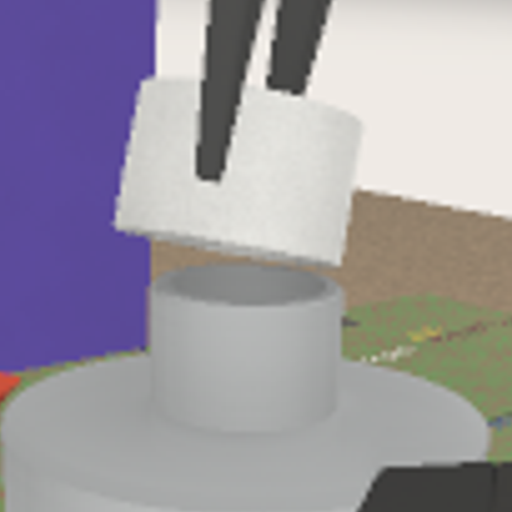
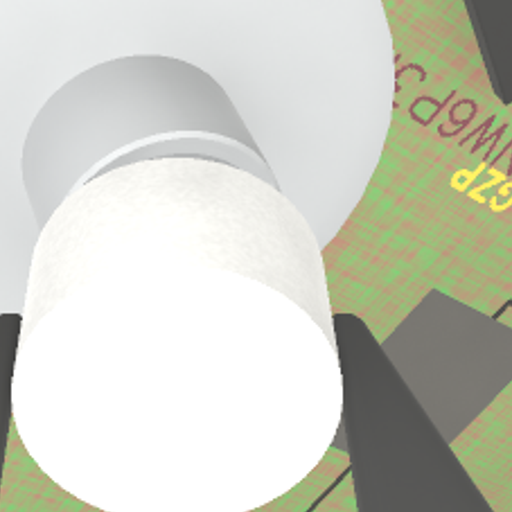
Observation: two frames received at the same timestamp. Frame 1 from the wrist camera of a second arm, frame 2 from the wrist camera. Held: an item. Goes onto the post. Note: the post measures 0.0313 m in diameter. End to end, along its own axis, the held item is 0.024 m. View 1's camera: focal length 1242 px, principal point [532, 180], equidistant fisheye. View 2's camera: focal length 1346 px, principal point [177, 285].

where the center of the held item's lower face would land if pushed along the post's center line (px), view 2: [166, 260]
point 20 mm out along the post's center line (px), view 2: [214, 336]
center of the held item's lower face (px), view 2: [177, 285]
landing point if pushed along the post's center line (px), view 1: [225, 281]
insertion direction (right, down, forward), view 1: [-0.07, 0.99, 0.13]
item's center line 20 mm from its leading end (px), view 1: [248, 127]
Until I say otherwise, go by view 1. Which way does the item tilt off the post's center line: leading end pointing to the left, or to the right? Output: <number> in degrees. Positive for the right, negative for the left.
-8
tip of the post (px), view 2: [169, 237]
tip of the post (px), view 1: [247, 283]
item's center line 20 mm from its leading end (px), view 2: [177, 383]
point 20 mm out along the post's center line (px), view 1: [251, 160]
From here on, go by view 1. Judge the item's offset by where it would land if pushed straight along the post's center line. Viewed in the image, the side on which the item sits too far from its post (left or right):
Left
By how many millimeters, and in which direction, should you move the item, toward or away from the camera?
1.3 mm toward the camera
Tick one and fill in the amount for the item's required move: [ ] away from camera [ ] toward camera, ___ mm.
Toward camera, 1.3 mm
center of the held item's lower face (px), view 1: [226, 248]
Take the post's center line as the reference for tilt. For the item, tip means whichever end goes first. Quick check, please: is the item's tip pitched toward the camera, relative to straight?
Yes
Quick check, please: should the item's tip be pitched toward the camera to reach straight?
No
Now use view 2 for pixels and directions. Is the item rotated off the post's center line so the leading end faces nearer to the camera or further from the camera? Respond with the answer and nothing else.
further
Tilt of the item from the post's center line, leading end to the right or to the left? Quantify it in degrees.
right, 13°
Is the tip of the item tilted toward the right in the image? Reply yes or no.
yes
